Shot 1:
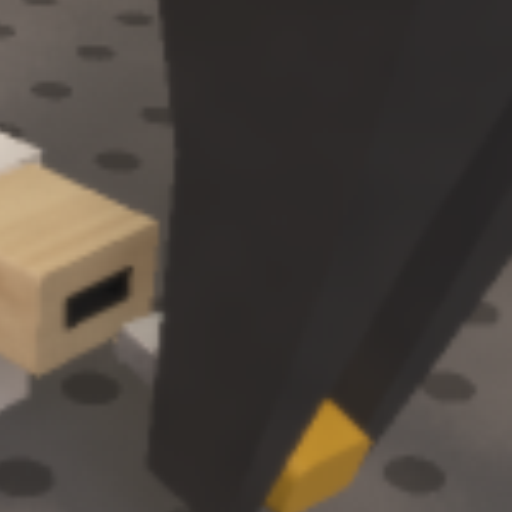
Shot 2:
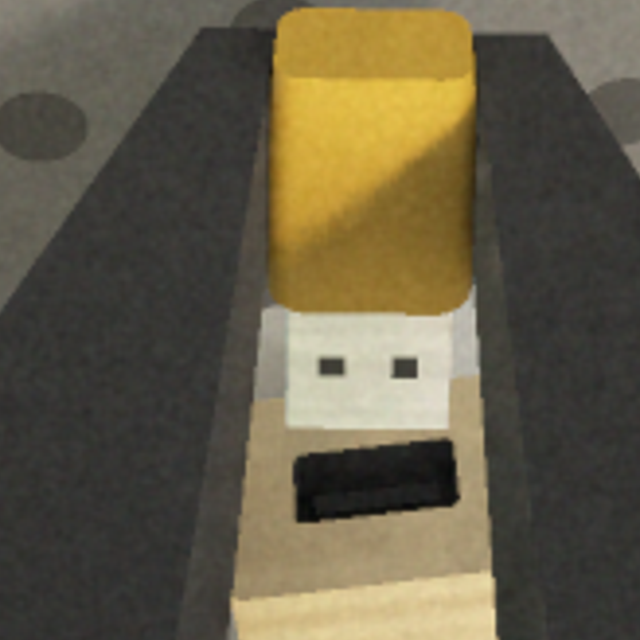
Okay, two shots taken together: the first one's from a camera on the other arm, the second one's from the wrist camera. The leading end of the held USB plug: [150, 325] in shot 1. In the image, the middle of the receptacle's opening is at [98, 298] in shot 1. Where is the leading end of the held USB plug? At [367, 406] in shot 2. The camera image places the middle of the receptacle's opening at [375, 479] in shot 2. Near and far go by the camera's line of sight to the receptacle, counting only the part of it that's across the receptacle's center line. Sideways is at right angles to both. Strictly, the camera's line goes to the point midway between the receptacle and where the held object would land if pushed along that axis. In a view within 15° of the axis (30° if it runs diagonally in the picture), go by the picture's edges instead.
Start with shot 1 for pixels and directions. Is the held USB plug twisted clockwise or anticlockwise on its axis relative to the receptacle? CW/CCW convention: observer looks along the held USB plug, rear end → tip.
Clockwise
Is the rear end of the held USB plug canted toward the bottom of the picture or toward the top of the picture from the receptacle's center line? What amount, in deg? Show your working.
Tip at [150, 325]
30 mm back along its center line: [322, 475]
If it were straight, that would be at [349, 427]
The difference has a component of 55.3 px toward the bottom of the picture
At about 8.7 px/mm, that's 55.3 / 8.7 = 6.4 mm
Its rear end leans asin(6.4 / 30) = 12° that way, so its tip points toward the top of the picture
=> 12° down
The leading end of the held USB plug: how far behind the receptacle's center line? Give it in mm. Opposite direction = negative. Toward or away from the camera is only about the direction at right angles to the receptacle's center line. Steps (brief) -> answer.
Shot 1: tip at [150, 325], receptacle at [98, 298]
Shot 2: tip at [367, 406], receptacle at [375, 479]
Let g be the gap along the axis, d the offset away from shot 1's camera, and s the offset downward in shot 1
s ≈ 0.0 mm
In shot 1 it looks 7.4 mm out along the axis: 0.84 g + 0.55 d = 7.4
In shot 2 it looks 0.1 mm across the axis (right is positive): -0.75 d + 0.66 s = 0.1
Solving: g = 8.9 mm, d = -0.1 mm
=> -0.1
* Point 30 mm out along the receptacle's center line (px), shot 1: [287, 395]
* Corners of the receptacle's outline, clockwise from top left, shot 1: [65, 297], [132, 264], [129, 298], [62, 333]
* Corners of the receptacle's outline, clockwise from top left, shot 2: [293, 455], [453, 436], [460, 505], [294, 524]
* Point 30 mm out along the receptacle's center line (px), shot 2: [343, 208]
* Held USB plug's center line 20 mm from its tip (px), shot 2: [371, 176]
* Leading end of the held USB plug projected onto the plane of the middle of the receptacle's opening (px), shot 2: [376, 479]
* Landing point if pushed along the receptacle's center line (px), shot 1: [97, 298]
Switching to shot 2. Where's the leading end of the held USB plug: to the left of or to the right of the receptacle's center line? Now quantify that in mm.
0.1 mm right
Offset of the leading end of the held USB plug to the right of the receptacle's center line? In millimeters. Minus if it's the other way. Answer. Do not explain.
0.1
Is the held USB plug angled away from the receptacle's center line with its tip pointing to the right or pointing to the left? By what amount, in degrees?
6° left
